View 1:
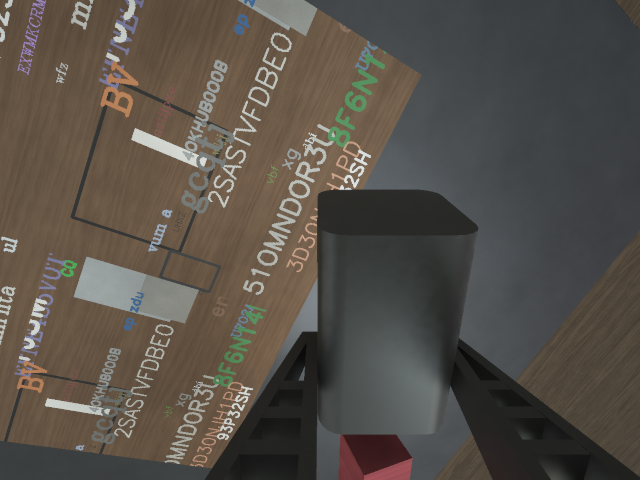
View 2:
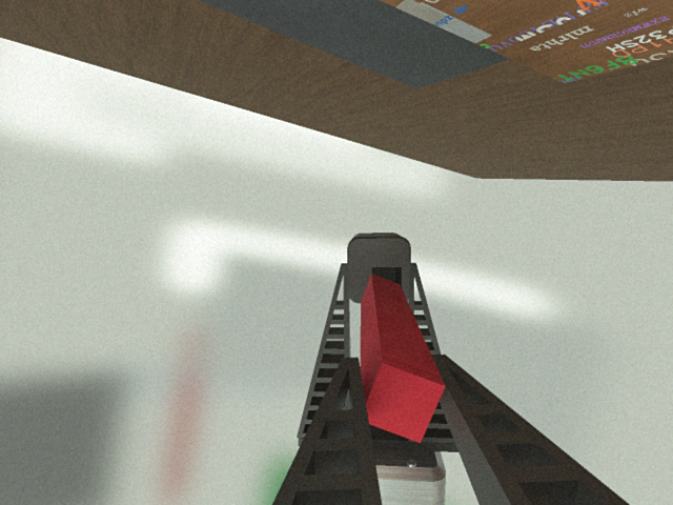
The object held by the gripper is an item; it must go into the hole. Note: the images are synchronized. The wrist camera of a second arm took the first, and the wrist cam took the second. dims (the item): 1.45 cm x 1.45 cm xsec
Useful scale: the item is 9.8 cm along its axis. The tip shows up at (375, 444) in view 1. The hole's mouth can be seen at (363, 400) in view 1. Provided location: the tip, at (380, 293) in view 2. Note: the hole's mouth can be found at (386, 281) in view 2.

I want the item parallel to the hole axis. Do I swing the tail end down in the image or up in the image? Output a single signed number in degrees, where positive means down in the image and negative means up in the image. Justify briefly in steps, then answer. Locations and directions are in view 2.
Tip at (380, 293)
50 mm back along its center line: (387, 329)
If it were straight, that would be at (384, 321)
The difference has a component of 7.9 px down in the image
At about 2.84 px/mm, that's 7.9 / 2.84 = 2.8 mm
Its tail end leans asin(2.8 / 50) = 3° that way, so its tip points up in the image
=> -3
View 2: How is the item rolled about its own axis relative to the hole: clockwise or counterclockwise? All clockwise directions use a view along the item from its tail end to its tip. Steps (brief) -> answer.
Across its tip, its midline runs from (366, 287) to (394, 298)
Matched to the hole, that would run from (365, 293) to (395, 293)
So it's rolled about 21° clockwise
=> Clockwise
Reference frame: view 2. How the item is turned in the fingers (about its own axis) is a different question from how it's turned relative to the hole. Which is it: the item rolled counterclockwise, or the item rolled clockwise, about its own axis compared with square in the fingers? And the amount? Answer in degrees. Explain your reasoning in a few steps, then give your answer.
Across its tip, its midline runs from (366, 287) to (394, 298)
Square in the fingers, that would run from (365, 293) to (395, 293)
So it's rolled about 21° clockwise
=> Clockwise, 21°
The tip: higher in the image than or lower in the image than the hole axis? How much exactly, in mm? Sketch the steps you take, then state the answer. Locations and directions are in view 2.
Tip at (380, 293), hole at (386, 281)
Gap along the axis ≈ 12.6 mm
Pushed straight in, it lands at (379, 288)
Its miss has a component of 6.7 px down in the image
Scale that way ≈ 1.95 px/mm
Offset = 6.7 / 1.95 = 3.4 mm
=> Lower, 3.4 mm
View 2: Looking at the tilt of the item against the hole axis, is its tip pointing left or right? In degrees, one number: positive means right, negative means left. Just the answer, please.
-1
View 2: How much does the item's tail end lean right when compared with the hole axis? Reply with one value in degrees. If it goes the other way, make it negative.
1
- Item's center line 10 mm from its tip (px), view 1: (372, 470)
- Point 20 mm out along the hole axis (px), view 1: (360, 451)
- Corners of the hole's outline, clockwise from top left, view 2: (371, 267), (401, 267), (401, 296), (371, 296)
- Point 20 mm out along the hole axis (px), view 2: (388, 289)
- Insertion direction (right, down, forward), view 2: [0.09, -0.09, 0.99]
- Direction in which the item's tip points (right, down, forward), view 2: [0.07, -0.14, 0.99]
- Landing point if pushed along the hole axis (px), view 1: (377, 410)
